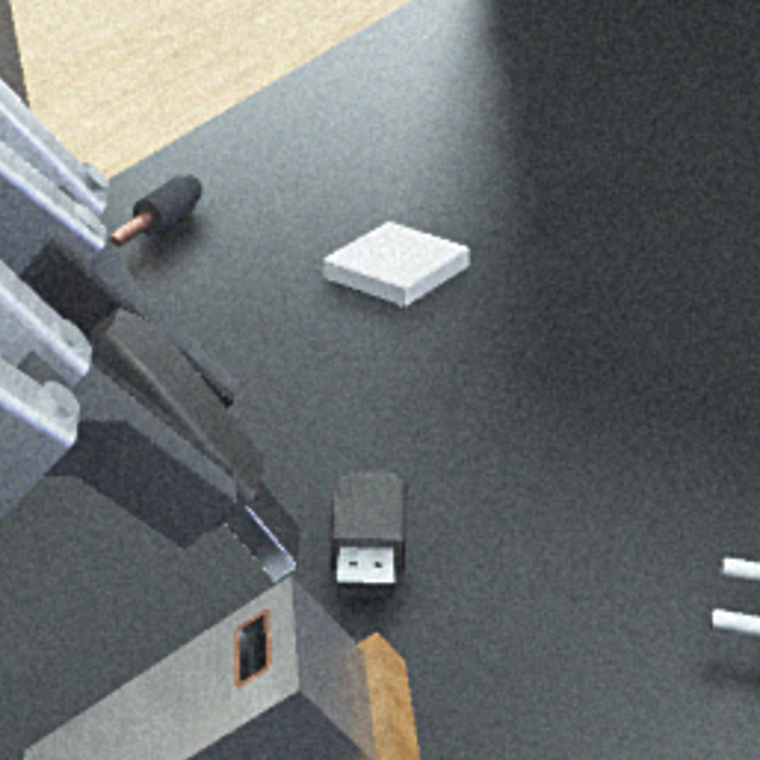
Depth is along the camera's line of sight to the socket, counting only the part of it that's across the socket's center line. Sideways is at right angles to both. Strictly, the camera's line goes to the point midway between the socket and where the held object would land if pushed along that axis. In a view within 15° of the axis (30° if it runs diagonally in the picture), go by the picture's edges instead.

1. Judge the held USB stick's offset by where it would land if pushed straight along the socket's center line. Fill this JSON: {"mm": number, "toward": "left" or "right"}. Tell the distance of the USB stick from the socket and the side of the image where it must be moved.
{"mm": 13.8, "toward": "left"}
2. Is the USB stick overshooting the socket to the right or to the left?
right
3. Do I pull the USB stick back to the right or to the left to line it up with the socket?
left
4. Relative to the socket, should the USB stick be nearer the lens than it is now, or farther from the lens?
Nearer
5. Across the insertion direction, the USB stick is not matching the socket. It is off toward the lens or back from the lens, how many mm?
Back from the lens, 7.8 mm.
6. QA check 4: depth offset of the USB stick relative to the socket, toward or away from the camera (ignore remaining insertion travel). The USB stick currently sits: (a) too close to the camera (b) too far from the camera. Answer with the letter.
b
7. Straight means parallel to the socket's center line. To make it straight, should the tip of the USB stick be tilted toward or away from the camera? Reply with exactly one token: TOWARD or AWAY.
AWAY
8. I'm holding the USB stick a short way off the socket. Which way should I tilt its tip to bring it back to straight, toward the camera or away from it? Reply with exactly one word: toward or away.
away
